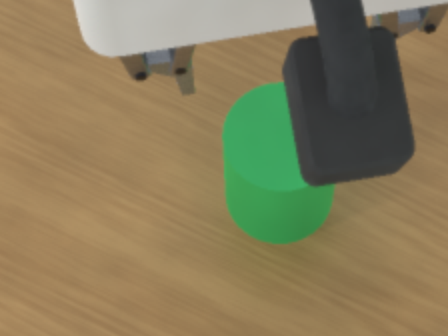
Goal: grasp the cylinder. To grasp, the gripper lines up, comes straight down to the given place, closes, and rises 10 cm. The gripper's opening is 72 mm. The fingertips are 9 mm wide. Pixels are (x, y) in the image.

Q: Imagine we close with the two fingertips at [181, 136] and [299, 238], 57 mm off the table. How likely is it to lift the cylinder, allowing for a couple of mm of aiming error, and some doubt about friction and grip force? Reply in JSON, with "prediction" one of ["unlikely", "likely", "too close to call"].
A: {"prediction": "unlikely"}
